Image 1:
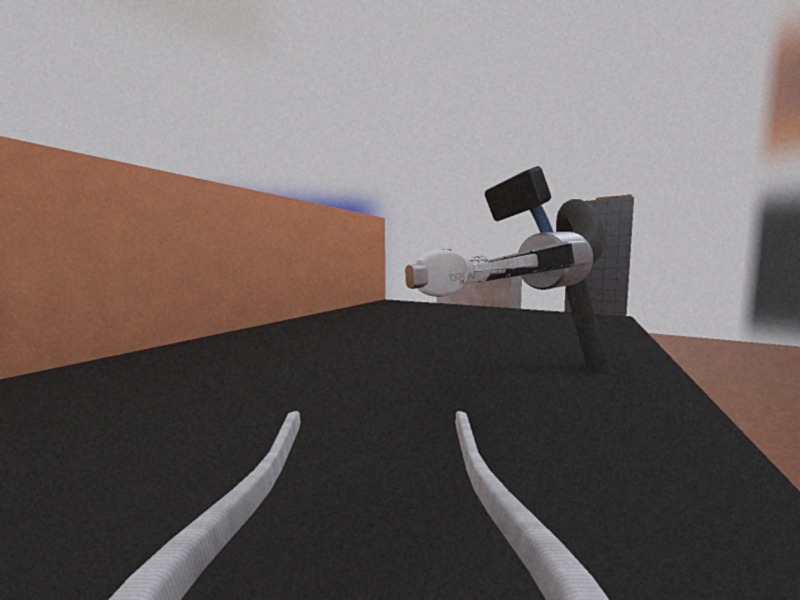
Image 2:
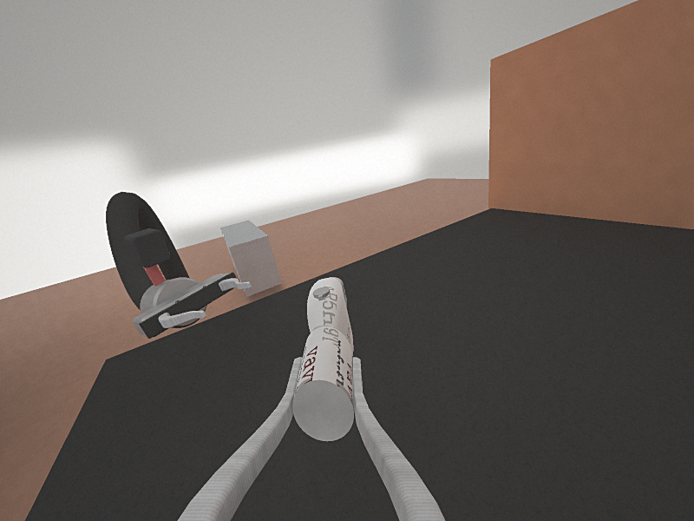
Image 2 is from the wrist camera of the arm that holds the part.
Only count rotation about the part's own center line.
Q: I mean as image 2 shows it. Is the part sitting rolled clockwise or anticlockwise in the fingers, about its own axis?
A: Anticlockwise
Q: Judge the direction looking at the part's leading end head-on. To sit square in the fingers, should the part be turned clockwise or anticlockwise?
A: Anticlockwise
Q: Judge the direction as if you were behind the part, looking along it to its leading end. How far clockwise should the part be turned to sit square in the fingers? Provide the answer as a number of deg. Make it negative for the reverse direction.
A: 11
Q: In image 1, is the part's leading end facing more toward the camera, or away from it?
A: Toward
